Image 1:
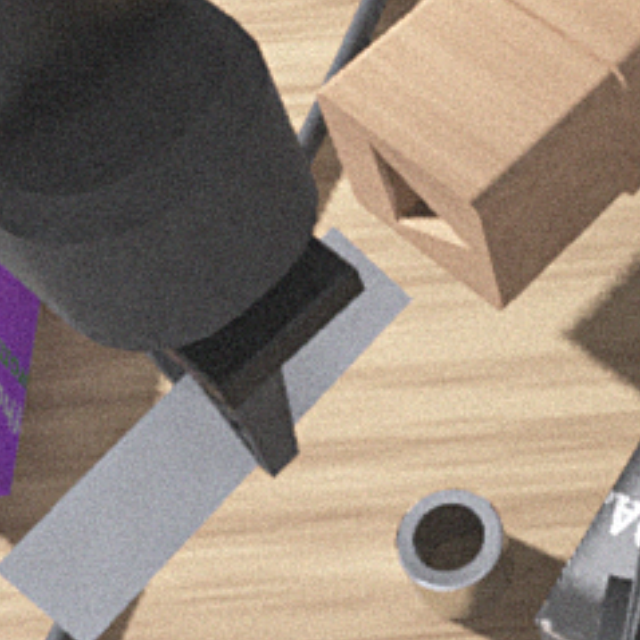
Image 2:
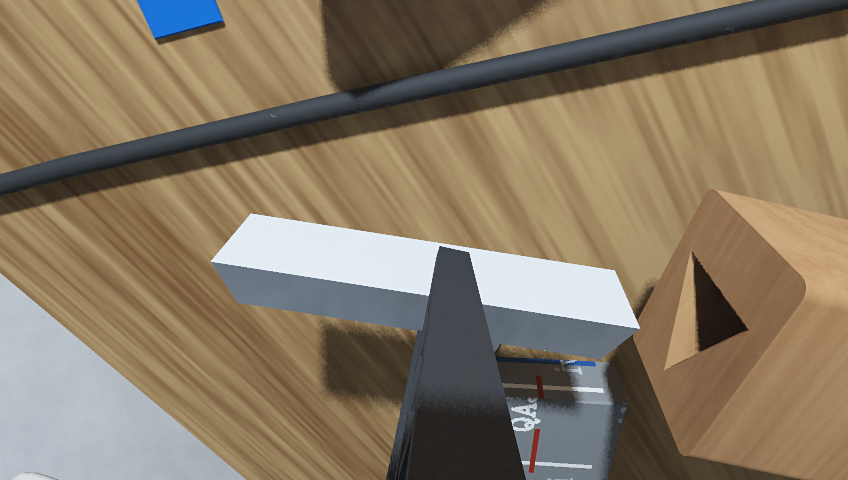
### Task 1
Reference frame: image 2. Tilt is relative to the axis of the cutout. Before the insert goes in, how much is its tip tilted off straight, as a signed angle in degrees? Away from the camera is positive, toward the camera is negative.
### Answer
-2°
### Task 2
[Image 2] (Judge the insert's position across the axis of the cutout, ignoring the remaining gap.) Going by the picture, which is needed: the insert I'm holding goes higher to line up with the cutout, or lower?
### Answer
higher
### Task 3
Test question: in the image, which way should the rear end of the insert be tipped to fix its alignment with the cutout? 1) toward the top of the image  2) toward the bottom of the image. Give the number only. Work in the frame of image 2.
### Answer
1
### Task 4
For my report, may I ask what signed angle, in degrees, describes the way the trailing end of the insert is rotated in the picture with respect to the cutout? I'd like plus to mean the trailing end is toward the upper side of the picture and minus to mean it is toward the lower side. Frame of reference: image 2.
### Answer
-3°
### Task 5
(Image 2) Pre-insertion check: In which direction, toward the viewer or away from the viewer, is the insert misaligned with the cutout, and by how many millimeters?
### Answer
Away from the viewer, 1.7 mm
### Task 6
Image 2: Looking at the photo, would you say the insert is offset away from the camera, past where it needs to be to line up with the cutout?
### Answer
Yes
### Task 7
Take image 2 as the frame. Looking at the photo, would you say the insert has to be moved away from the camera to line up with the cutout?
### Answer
No
